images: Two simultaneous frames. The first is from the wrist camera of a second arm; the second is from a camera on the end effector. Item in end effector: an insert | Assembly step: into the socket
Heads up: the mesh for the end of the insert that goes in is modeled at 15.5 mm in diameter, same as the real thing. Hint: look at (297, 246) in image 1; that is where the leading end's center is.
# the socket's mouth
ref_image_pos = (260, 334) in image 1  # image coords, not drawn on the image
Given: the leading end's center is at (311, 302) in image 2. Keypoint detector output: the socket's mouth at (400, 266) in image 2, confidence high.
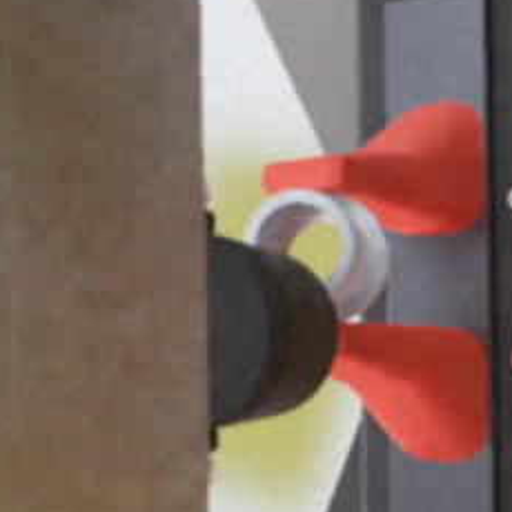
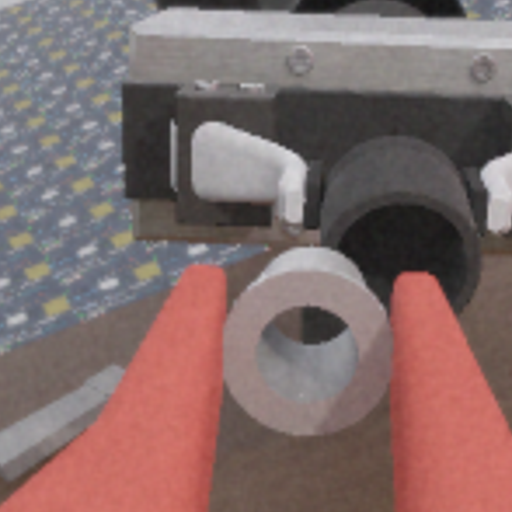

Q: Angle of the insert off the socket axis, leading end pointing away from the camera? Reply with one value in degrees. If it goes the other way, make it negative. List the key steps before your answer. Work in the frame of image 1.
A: Leading end at (297, 246)
20 mm back along its center line: (322, 258)
If it were straight, that would be at (339, 260)
The difference has a component of 16.8 px further from the camera
At about 5.94 px/mm, that's 16.8 / 5.94 = 2.8 mm
Its tail end leans asin(2.8 / 20) = 8° that way, so its leading end points nearer to the camera
Answer: -8

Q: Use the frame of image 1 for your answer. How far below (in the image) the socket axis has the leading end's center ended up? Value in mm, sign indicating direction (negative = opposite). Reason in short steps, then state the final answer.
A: Leading end at (297, 246), socket at (260, 334)
Gap along the axis ≈ 4.4 mm
Pushed straight in, it lands at (285, 242)
Its miss has a component of 94.8 px toward the top of the picture
Scale that way ≈ 7.54 px/mm
Offset = 94.8 / 7.54 = 12.6 mm
Answer: -12.6

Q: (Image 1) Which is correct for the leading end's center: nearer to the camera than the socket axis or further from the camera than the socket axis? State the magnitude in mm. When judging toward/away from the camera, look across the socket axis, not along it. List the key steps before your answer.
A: Leading end at (297, 246), socket at (260, 334)
Gap along the axis ≈ 4.4 mm
Pushed straight in, it lands at (285, 242)
Its miss has a component of 9.3 px nearer to the camera
Scale that way ≈ 6.96 px/mm
Offset = 9.3 / 6.96 = 1.3 mm
Answer: nearer, 1.3 mm

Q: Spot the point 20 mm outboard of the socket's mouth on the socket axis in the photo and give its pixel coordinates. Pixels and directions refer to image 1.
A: (309, 336)

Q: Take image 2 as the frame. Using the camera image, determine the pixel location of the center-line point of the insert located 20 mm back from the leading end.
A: (307, 349)

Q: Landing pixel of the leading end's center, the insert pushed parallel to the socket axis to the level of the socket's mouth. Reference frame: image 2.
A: (312, 288)

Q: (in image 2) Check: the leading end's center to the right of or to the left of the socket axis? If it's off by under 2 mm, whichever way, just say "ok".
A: left

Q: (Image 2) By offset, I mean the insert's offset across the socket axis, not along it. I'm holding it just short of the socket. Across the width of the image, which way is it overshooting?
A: To the left.
